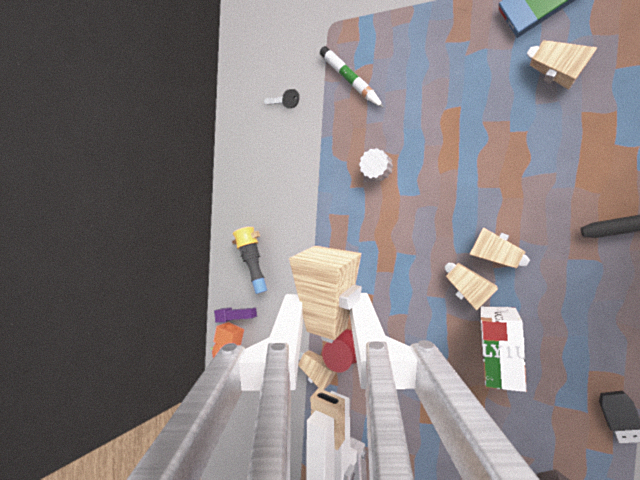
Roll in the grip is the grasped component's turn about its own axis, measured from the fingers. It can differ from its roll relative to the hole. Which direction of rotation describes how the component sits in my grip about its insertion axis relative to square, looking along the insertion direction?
Clockwise
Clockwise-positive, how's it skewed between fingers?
+31°
